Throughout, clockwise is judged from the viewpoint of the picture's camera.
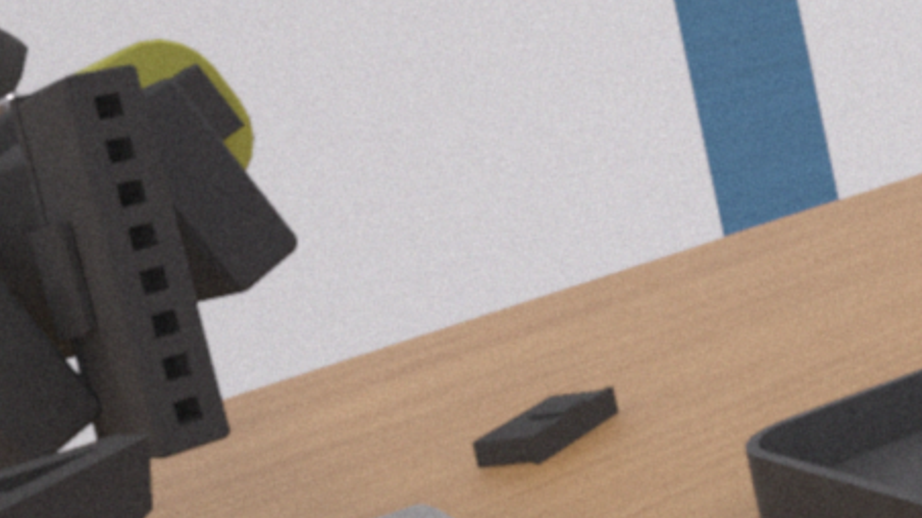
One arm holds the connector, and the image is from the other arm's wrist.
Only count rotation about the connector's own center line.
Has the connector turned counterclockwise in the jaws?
No
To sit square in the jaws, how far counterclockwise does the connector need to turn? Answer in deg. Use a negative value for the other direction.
24
